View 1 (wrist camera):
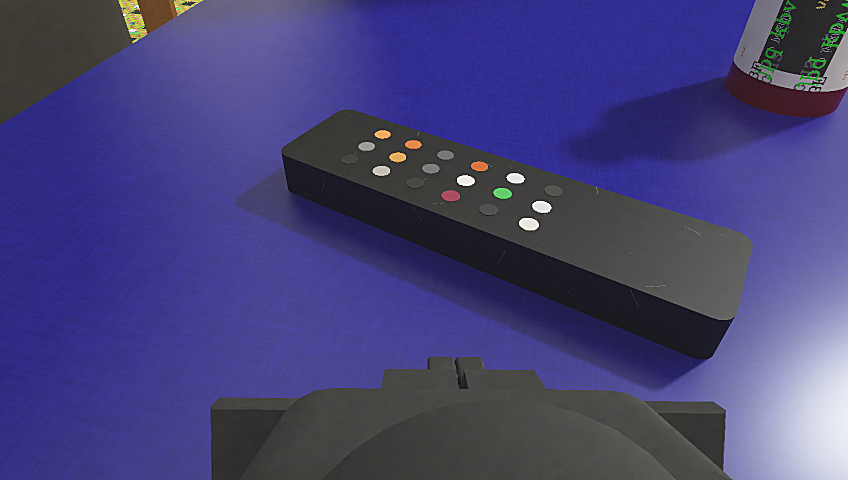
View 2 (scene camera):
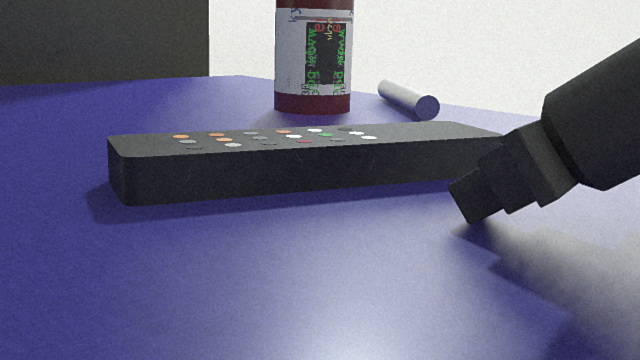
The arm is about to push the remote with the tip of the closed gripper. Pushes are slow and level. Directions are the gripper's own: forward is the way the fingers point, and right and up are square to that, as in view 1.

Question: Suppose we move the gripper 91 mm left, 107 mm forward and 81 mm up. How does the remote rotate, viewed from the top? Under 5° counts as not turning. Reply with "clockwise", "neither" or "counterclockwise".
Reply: neither

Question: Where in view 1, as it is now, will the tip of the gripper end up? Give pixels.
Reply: [252, 142]

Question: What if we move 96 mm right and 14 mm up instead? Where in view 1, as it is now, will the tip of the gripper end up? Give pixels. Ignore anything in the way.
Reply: [783, 338]
